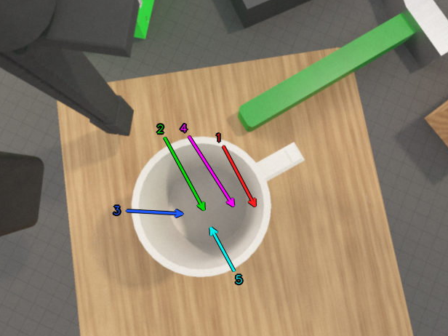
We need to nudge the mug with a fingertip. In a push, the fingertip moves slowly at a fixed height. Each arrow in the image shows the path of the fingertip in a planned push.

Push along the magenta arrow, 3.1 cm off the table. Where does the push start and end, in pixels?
From (189, 136) to (233, 205)

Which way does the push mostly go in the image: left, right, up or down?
down

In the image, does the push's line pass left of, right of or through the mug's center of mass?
Right of it

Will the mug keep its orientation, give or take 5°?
No
